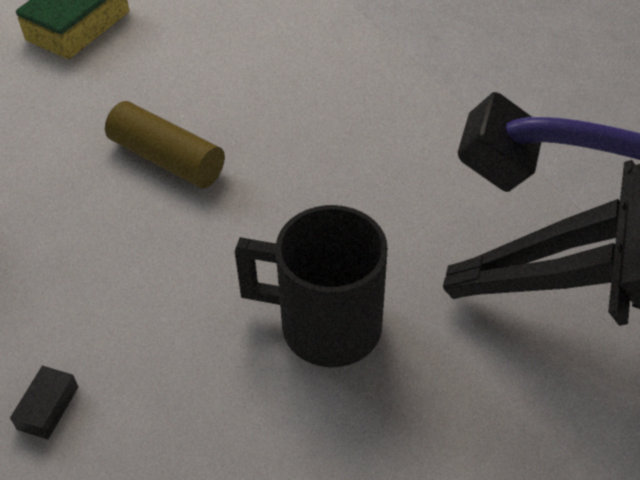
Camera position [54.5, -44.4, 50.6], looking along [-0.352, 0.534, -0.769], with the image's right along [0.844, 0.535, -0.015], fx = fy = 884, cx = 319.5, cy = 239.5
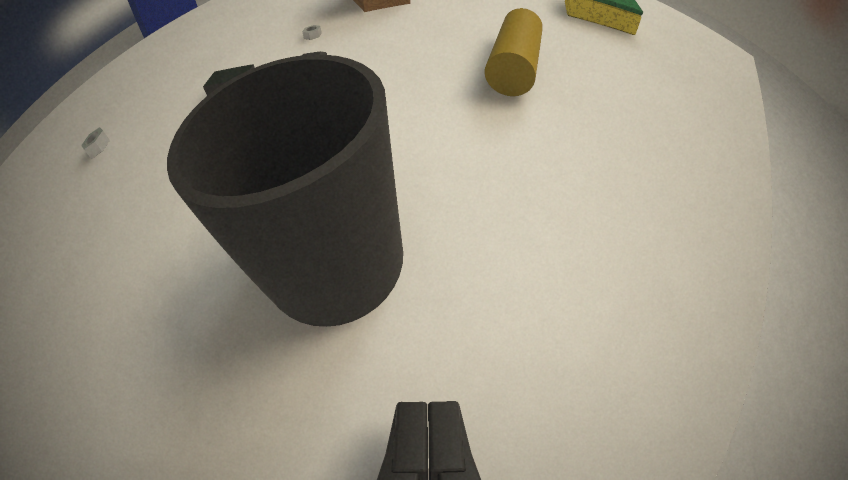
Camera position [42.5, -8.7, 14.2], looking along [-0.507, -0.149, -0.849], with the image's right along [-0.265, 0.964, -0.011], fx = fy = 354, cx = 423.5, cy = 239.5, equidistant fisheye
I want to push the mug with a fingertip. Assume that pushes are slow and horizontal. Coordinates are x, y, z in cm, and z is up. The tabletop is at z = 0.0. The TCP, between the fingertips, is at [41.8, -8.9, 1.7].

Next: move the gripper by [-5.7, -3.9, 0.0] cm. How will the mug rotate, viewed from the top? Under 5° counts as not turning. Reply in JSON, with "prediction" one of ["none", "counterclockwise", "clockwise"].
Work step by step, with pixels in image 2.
The push goes from [427, 415] to [373, 252].
In image 2, it goes mostly up.
The center of mass is at [311, 197]. Projected to the push's height, it's at [323, 225].
The push's line passes right of the center of mass.
Pushing up, right of the center of mass, turns it counterclockwise.
Answer: {"prediction": "counterclockwise"}

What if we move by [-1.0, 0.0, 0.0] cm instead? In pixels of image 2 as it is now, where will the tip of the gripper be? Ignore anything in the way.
[435, 390]

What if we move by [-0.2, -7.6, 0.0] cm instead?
[243, 344]

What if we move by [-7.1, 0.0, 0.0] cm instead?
[472, 244]
